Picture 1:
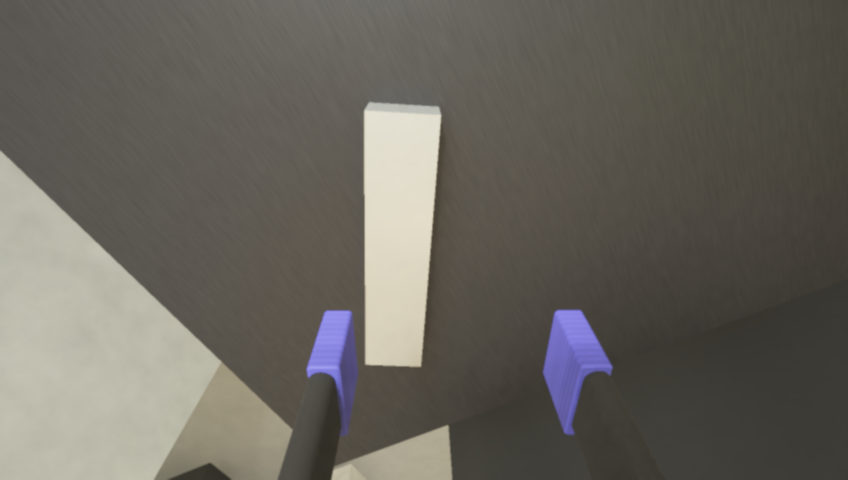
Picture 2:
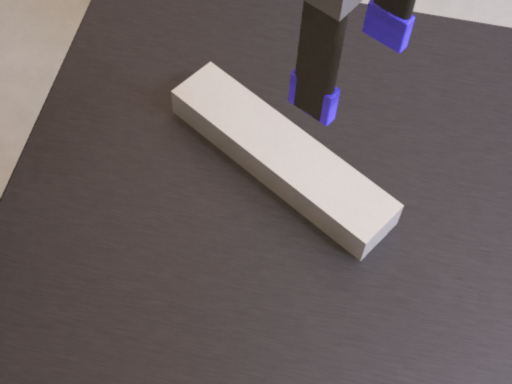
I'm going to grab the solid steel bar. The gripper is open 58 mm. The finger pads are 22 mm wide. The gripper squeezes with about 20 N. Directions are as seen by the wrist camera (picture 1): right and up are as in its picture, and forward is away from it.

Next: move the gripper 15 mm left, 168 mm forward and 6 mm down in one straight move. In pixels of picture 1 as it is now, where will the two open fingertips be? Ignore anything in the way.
(373, 292) and (455, 291)

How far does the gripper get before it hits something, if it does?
About 161 mm

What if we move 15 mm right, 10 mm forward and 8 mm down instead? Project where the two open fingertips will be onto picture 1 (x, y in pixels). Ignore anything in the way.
(407, 361) and (584, 360)

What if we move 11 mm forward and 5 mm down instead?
(361, 351) and (537, 350)

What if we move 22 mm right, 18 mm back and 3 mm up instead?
(429, 348) and (654, 347)

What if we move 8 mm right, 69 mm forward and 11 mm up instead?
(397, 282) and (521, 281)
